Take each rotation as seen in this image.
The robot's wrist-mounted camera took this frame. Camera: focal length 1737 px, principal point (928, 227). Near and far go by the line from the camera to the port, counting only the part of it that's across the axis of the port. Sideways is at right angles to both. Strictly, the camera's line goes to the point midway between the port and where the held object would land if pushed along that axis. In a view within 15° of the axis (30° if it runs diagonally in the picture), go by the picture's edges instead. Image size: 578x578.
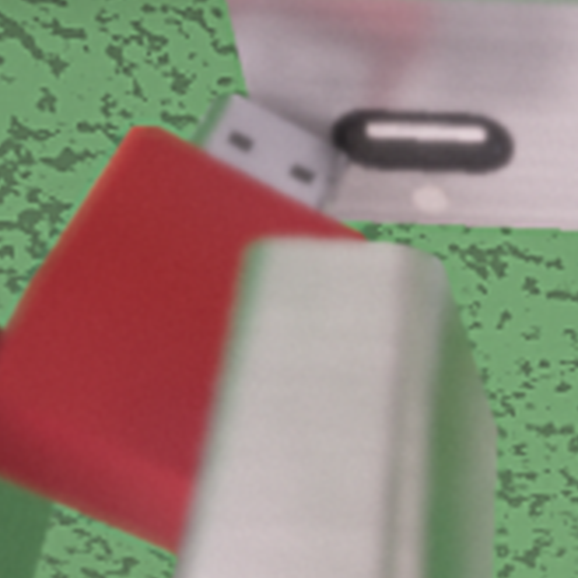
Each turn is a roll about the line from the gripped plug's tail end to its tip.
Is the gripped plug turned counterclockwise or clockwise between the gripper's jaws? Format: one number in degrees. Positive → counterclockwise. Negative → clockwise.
-32

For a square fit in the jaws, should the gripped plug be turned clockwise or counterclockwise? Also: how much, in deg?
counterclockwise, 32 degrees
